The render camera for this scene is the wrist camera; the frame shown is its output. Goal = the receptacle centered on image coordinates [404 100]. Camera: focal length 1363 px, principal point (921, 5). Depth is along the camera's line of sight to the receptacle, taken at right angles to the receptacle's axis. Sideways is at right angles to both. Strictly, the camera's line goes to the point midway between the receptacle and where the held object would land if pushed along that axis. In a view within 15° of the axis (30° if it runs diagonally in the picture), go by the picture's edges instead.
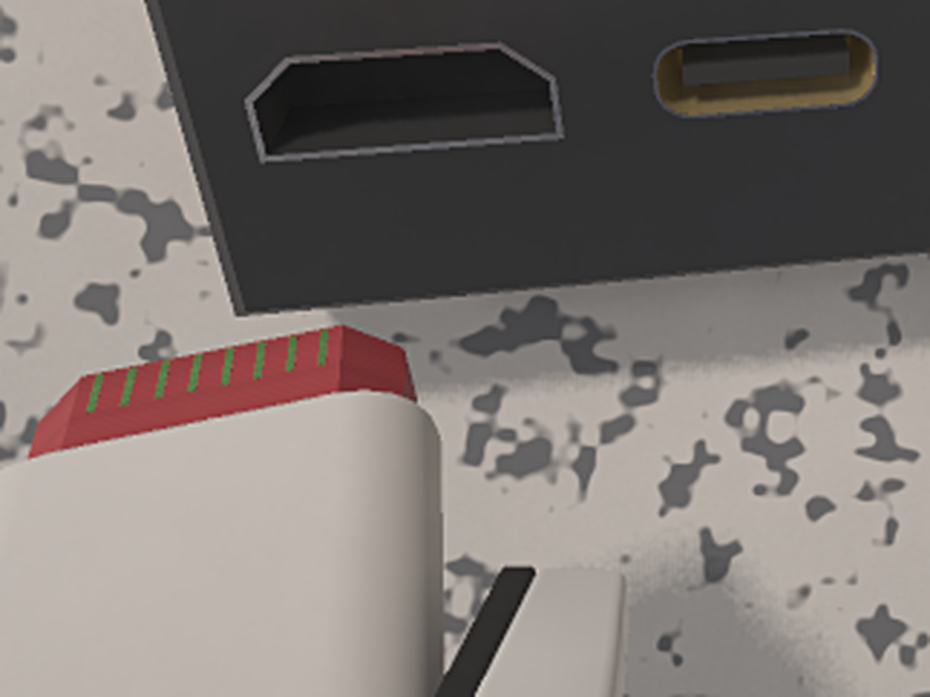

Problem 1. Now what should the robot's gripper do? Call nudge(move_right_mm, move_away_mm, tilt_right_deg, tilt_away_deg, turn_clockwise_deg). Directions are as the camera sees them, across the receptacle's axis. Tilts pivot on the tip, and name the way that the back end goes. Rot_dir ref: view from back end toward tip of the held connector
nudge(3.9, -11.4, -10, 1, 0)
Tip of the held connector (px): (230, 389)
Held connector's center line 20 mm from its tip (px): (191, 632)
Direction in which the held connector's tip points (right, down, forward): [-0.30, -0.49, 0.82]
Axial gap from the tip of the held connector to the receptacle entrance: 25.1 mm
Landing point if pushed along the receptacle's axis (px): (317, 190)
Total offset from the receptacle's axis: 12.0 mm
